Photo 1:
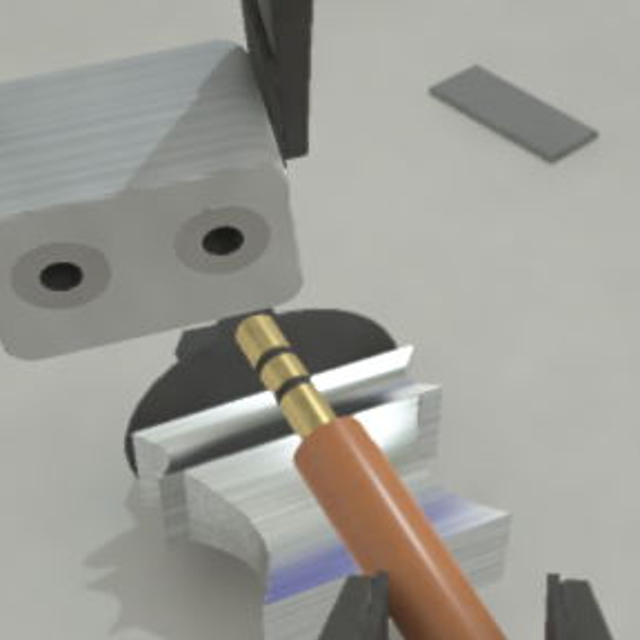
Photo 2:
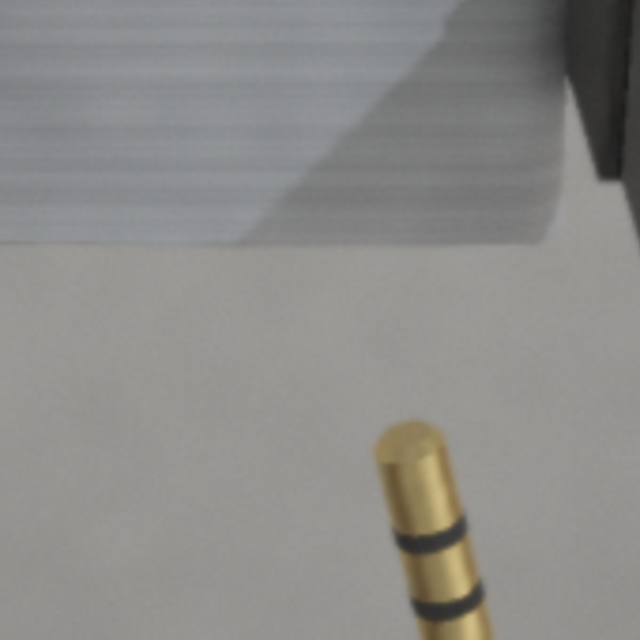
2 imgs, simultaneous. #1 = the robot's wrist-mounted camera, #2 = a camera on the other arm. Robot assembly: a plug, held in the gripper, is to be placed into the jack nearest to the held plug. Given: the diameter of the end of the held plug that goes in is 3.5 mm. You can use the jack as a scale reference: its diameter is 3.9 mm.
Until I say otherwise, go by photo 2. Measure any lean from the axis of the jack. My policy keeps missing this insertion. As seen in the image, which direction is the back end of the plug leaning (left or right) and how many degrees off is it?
Right, 14 degrees
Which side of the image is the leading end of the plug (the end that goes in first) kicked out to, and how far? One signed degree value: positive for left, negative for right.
14°
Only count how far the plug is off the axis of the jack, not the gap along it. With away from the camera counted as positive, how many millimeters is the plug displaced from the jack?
-2 mm
